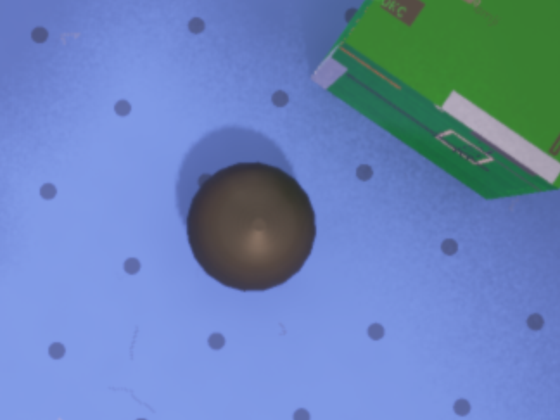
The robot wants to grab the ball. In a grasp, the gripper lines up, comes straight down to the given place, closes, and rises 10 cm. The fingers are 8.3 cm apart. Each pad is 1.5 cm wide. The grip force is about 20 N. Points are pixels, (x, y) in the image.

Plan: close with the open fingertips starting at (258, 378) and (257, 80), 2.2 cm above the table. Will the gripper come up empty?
No
